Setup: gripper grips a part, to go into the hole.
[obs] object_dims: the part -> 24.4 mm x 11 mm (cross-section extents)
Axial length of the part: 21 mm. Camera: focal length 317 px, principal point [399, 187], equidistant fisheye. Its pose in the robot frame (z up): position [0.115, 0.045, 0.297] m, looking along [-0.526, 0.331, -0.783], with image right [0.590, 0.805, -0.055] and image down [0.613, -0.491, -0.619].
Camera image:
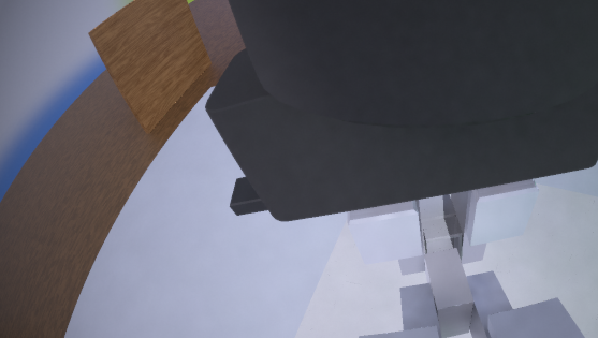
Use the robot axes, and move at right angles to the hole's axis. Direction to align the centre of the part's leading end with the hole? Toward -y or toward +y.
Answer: +y
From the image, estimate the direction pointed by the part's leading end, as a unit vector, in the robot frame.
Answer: [-0.87, 0.46, -0.19]
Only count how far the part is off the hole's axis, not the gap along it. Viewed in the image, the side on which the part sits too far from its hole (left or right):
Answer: Left
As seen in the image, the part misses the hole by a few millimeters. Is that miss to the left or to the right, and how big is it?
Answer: To the left, 1.8 mm
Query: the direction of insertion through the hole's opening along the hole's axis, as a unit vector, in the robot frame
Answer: [-0.86, 0.47, -0.20]
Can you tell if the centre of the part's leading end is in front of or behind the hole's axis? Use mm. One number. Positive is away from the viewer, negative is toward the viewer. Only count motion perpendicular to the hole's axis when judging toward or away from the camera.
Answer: -5.7
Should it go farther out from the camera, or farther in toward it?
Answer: Farther out from the camera, 5.7 mm.
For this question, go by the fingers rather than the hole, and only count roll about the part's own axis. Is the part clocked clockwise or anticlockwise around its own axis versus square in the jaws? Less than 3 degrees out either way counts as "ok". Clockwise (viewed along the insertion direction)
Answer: ok
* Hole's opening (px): [443, 260]
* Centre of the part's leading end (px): [441, 270]
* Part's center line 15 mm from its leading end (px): [450, 307]
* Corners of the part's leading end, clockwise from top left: [423, 253], [456, 247], [455, 285], [428, 290]
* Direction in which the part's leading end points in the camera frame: [-0.14, -0.64, 0.76]
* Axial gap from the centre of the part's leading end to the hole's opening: 8.2 mm
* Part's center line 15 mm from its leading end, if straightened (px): [449, 307]
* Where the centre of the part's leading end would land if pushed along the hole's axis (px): [436, 253]
